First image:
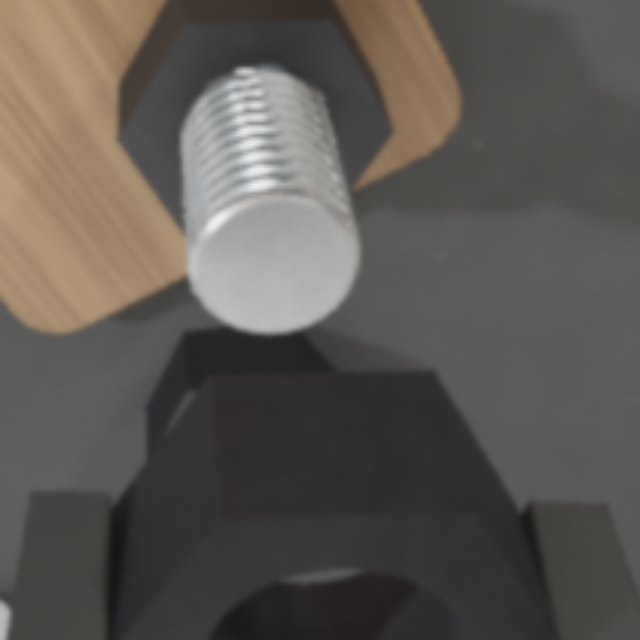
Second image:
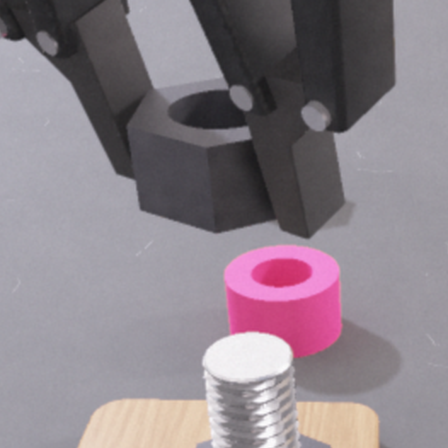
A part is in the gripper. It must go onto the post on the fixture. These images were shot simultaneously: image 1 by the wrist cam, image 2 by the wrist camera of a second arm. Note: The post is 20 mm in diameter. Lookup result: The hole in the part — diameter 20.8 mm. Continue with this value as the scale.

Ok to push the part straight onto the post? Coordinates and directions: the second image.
Yes. It's lined up and straight, so guide it straight on.
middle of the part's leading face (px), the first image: (310, 506)
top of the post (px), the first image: (275, 269)
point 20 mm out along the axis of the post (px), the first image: (291, 379)
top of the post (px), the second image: (247, 355)
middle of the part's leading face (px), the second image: (231, 191)
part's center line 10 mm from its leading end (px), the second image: (227, 143)
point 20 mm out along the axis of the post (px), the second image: (239, 273)
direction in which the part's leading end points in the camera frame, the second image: [-0.01, 0.82, 0.57]
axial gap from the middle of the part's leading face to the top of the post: 38.2 mm
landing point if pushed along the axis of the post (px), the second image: (247, 355)
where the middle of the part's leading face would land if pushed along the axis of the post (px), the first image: (275, 269)
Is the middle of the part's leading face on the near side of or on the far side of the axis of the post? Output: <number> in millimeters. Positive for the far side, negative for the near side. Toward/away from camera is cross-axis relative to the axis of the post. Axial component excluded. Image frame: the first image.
0.0
